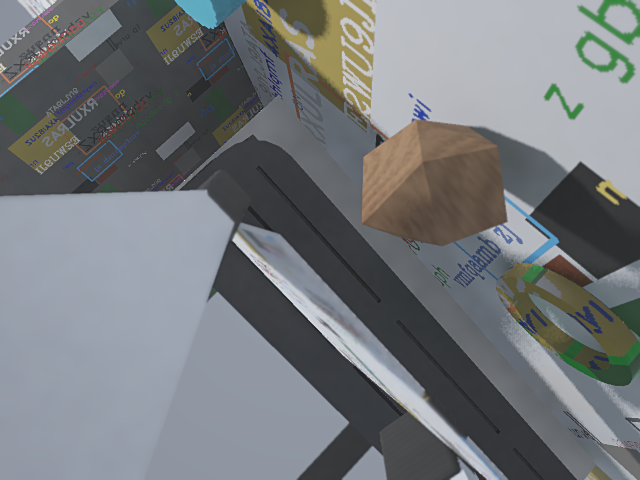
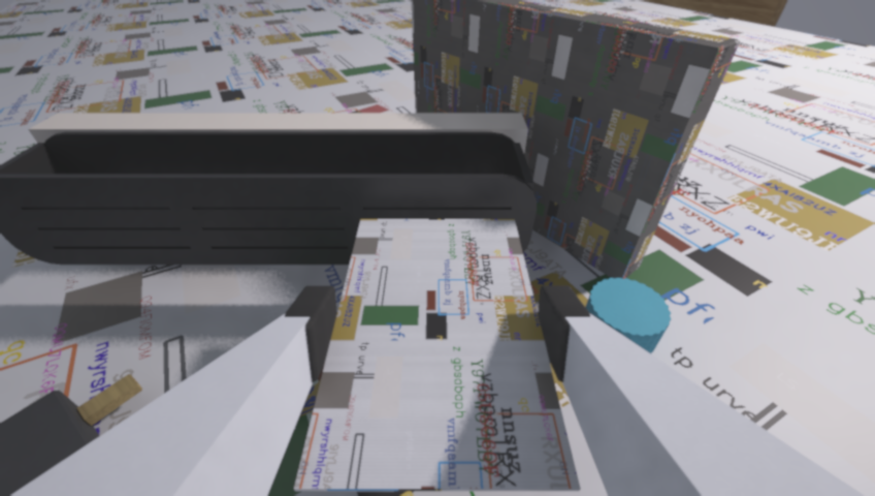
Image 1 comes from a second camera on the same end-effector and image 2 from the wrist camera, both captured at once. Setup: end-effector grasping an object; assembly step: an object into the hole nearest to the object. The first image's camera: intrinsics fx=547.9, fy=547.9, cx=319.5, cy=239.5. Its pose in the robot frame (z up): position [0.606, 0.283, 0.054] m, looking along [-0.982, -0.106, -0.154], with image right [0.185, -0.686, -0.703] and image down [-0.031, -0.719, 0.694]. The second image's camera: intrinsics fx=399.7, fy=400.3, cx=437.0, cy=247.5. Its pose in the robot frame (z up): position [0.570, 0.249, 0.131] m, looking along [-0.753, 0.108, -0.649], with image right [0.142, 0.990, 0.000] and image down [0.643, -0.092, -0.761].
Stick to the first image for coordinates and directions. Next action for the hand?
It's lined up and straight, so slide it straight in.
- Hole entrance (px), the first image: (274, 283)
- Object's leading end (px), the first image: (279, 287)
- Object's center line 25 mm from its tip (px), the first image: (302, 304)
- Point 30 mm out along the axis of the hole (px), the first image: (300, 302)
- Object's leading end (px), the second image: (437, 219)
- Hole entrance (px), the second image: (437, 208)
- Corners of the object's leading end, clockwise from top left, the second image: (364, 218), (510, 218), (510, 220), (365, 220)
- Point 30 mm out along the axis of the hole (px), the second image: (437, 264)
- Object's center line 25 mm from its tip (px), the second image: (437, 268)
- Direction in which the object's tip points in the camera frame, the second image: [0.00, -0.65, 0.76]
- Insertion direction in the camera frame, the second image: [0.00, -0.65, 0.76]
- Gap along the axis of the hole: 7.0 mm
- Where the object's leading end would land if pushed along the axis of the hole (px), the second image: (437, 208)
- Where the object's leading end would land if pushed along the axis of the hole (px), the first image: (274, 283)
